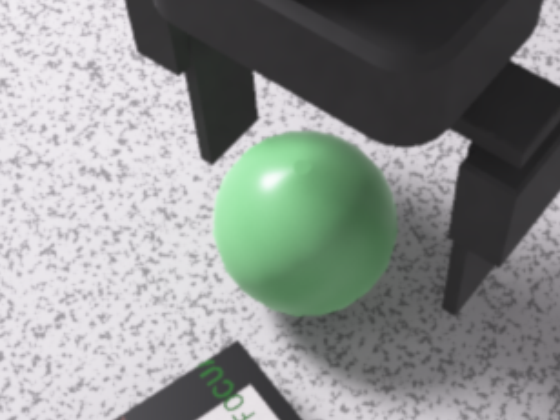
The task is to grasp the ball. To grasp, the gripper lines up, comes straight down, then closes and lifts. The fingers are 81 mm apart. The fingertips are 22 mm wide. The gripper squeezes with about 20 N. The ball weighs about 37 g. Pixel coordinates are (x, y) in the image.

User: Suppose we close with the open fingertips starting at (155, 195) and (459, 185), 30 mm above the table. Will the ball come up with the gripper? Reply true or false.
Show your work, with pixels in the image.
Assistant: Way in: clear.
The fingers overlap it by 19 mm from their tips.
Width at the pads: 46 mm
Once gripped, the pads press on it about 10° from head-on.
Weight: about 37 g
Center of mass: (305, 223), 7 mm horizontally from the middle of where it's gripped
The pads can hold that.
Answer: true
